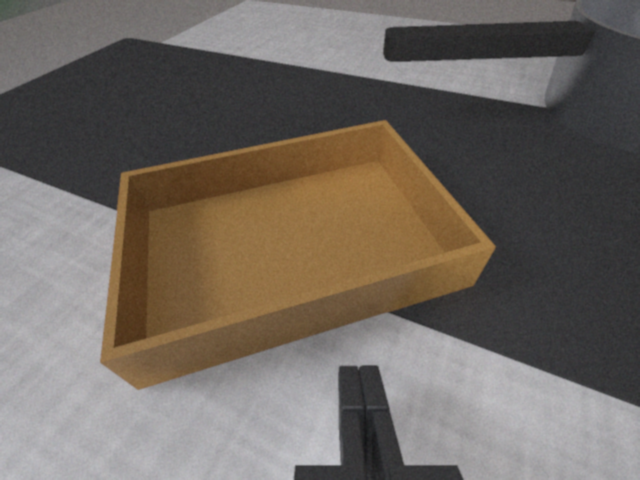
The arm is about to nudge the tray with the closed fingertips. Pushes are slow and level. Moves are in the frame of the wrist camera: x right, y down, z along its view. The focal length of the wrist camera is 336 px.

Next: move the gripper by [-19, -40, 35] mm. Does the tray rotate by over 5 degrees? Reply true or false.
false
